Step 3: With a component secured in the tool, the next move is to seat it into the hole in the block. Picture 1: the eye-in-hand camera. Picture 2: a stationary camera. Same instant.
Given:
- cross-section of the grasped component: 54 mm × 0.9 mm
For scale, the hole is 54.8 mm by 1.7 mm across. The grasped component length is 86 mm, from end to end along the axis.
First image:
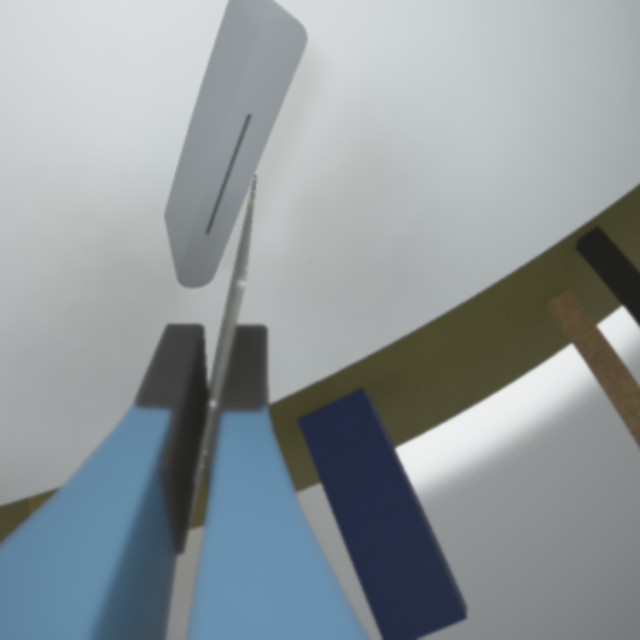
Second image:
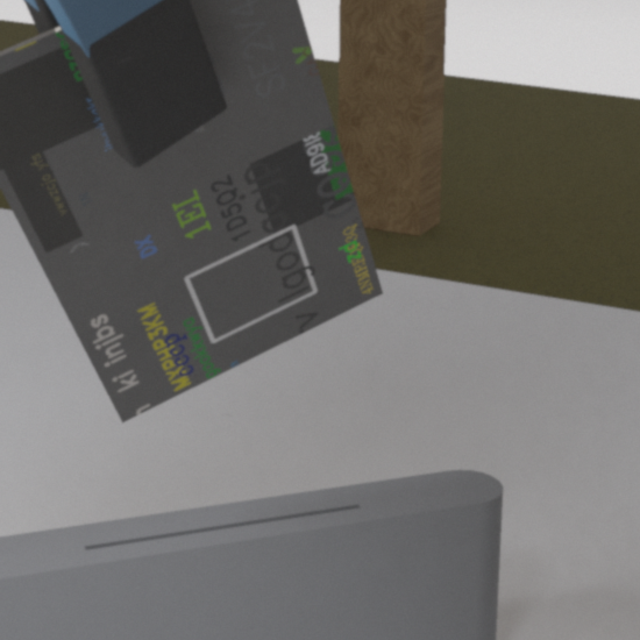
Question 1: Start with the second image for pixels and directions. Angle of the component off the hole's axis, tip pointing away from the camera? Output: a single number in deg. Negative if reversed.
30
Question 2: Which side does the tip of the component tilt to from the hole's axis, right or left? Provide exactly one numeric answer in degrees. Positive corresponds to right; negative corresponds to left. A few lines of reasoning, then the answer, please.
Tip at [254, 356]
50 mm back along its center line: [181, 171]
If it were straight, that would be at [253, 93]
The difference has a component of 71.3 px left
At about 5.93 px/mm, that's 71.3 / 5.93 = 12.0 mm
Its tail end leans asin(12.0 / 50) = 14° that way, so its tip points right
Answer: 14
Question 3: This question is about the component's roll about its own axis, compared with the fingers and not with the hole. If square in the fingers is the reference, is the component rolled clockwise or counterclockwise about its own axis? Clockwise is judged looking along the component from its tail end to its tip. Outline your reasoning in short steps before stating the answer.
Across its tip, its midline runs from [129, 418] to [375, 295]
Square in the fingers, that would run from [143, 437] to [360, 278]
So it's rolled about 13° clockwise
Answer: Clockwise
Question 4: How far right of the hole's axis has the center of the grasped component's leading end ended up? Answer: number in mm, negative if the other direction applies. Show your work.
Tip at [254, 356], hole at [227, 526]
Gap along the axis ≈ 36.5 mm
Pushed straight in, it lands at [255, 531]
Its miss has a component of 28.6 px right
Scale that way ≈ 5.21 px/mm
Offset = 28.6 / 5.21 = 5.5 mm
Answer: 5.5
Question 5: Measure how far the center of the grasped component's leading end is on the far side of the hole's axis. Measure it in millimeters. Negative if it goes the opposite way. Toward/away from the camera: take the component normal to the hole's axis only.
-2.4
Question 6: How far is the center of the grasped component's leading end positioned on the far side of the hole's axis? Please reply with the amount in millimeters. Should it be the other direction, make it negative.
-2.4
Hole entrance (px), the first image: [226, 179]
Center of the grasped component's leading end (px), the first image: [236, 259]
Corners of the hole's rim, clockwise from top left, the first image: [246, 115], [251, 116], [208, 234], [205, 234]
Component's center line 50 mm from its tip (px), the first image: [223, 336]
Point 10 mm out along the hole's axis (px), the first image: [232, 196]
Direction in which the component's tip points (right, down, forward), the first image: [0.00, -0.27, 0.96]
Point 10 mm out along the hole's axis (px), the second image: [226, 479]
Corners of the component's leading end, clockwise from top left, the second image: [128, 416], [374, 294], [376, 297], [129, 420]
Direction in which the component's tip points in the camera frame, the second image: [0.11, 0.63, 0.77]
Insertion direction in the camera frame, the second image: [-0.05, 0.94, 0.33]
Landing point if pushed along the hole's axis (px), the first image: [212, 188]
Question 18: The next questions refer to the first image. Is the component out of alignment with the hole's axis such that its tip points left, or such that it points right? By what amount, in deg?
Right, 8°
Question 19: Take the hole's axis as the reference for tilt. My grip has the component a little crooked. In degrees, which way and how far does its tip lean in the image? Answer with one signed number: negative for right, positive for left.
-8°
